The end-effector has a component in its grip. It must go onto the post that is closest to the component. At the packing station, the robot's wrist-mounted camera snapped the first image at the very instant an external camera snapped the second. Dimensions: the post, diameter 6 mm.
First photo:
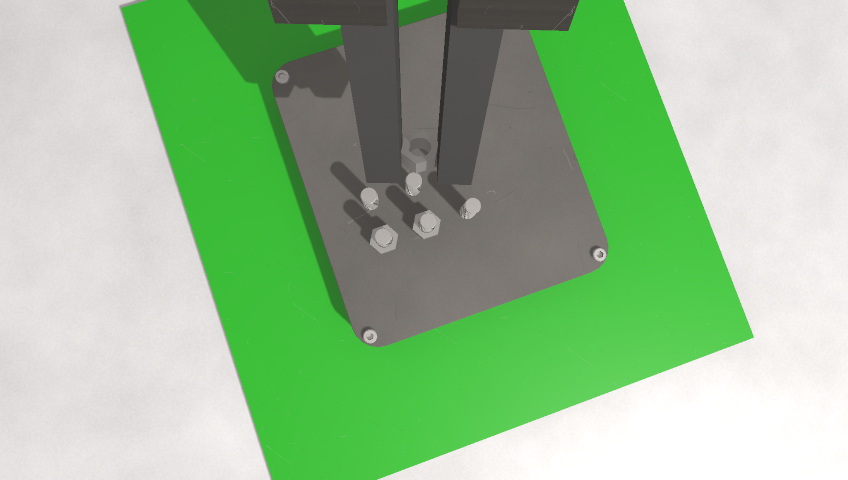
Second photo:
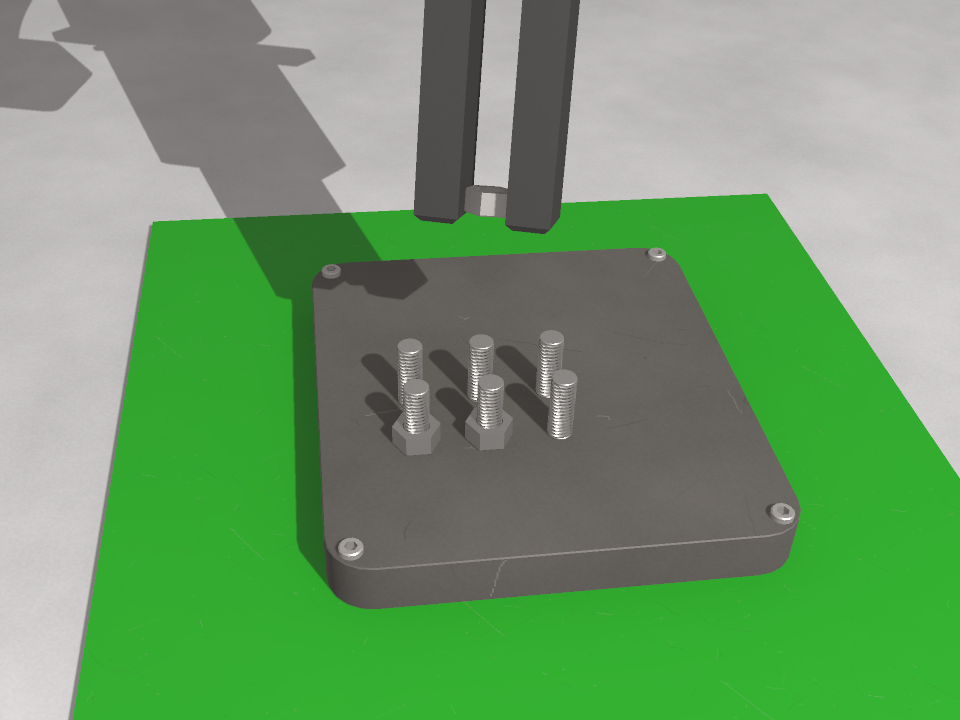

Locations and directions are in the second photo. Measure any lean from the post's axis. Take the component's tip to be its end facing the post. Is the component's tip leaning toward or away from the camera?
It's leaning toward the camera.
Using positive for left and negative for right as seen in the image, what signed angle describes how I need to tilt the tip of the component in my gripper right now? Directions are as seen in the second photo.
-3°
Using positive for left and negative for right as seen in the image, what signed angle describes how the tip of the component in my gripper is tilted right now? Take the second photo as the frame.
3°
